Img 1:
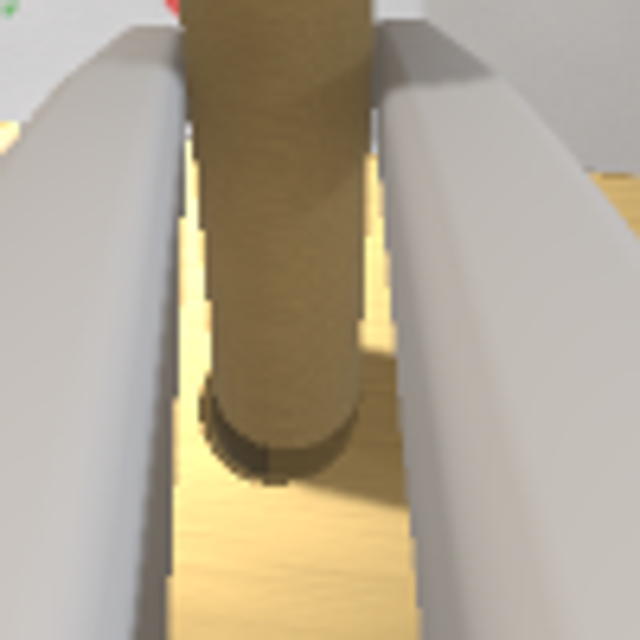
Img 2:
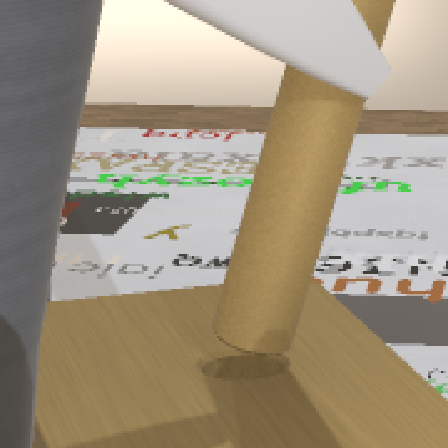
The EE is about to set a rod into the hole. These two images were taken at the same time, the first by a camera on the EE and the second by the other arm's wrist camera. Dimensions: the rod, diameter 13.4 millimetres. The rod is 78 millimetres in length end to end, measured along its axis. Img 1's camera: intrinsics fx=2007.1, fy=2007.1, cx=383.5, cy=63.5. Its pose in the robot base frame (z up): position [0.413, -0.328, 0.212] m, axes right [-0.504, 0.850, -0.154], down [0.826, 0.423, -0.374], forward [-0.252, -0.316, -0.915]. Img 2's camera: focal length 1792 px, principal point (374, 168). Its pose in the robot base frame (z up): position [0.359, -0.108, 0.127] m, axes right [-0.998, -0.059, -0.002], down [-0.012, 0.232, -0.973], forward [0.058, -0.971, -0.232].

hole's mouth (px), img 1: (279, 403)
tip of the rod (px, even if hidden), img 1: (287, 385)
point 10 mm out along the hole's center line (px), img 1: (256, 379)
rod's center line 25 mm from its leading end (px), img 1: (284, 248)
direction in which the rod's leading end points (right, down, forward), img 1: [-0.03, 0.58, 0.81]
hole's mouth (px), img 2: (242, 363)
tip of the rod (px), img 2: (250, 339)
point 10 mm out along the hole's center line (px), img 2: (241, 305)
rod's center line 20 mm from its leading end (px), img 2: (283, 226)
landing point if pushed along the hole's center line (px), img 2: (250, 366)
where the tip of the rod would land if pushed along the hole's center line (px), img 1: (297, 396)
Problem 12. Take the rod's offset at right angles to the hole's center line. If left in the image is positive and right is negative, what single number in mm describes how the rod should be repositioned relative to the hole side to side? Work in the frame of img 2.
+1 mm
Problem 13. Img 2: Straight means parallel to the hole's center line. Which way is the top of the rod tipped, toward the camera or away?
toward
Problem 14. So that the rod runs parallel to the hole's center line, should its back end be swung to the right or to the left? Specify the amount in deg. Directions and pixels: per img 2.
left, 16°
